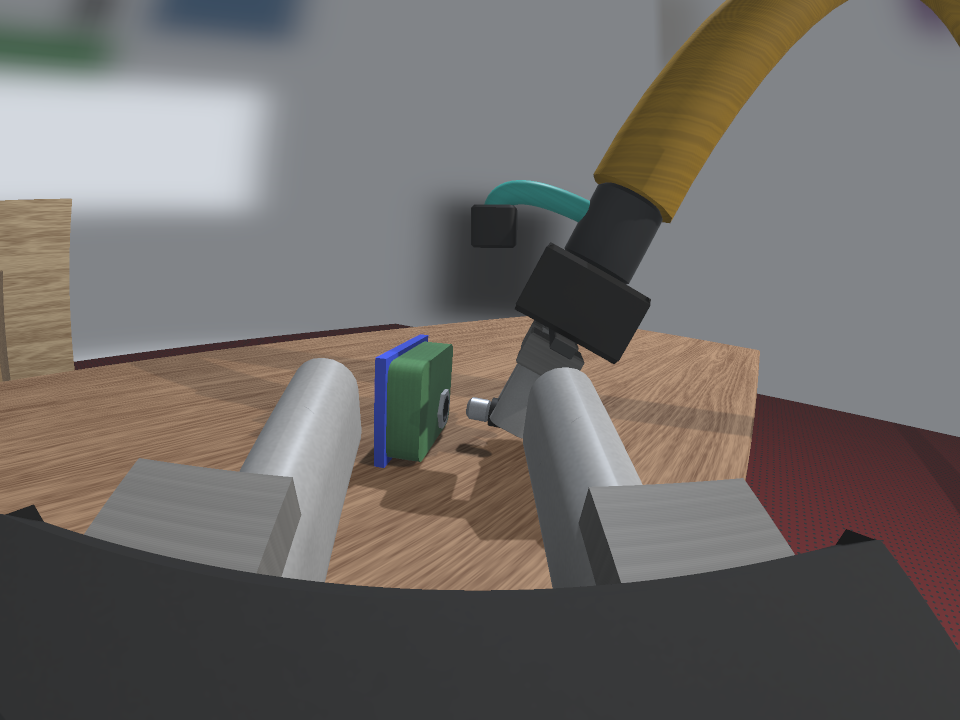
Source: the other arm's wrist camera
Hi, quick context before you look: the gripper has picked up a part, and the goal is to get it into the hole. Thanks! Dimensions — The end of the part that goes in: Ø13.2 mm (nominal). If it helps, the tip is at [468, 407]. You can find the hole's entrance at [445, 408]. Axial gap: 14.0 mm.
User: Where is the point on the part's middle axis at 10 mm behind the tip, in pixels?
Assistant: [484, 410]

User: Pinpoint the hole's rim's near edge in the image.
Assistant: [443, 408]

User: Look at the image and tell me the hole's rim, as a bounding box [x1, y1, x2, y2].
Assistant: [443, 397, 448, 419]

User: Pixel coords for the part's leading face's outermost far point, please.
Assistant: [469, 407]

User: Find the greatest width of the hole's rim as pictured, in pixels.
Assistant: 22 px

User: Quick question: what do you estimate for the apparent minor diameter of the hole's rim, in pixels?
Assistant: 4 px

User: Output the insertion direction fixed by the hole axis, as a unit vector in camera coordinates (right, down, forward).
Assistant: [-0.99, -0.10, 0.12]

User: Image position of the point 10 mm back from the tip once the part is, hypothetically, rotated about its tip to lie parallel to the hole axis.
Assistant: [484, 409]

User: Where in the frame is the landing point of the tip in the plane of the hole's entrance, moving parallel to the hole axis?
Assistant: [445, 404]

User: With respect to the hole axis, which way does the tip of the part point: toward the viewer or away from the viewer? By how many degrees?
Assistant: away, 3°

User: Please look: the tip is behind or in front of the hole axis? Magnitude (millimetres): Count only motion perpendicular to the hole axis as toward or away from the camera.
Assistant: Unclear from this view: somewhere between 11 mm in front and 3 mm behind. A closer look or another angle would help.

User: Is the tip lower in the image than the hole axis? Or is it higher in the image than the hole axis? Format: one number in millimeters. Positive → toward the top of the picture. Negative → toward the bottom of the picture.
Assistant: 2

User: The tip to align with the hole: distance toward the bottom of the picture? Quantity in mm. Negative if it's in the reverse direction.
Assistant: 2
